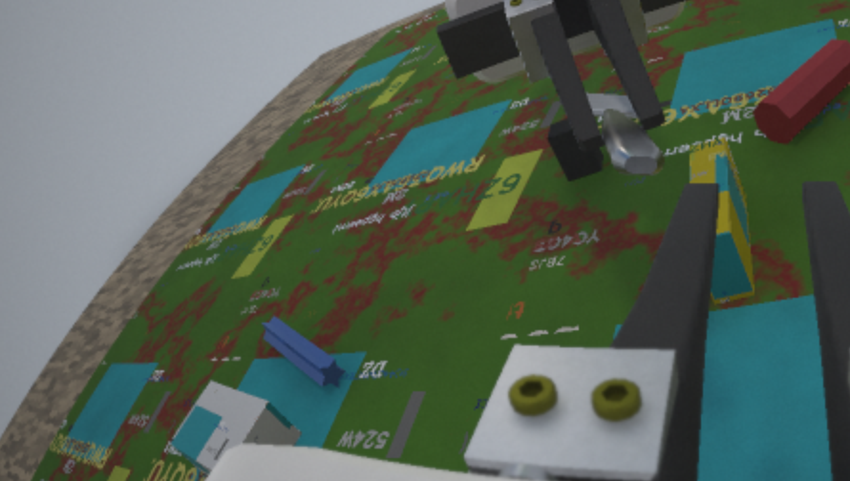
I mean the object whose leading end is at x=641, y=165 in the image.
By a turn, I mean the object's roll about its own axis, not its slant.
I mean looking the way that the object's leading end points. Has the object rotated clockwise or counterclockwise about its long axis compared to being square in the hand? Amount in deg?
23° counterclockwise

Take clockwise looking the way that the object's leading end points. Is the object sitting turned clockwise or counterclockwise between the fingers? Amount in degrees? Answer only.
23° counterclockwise
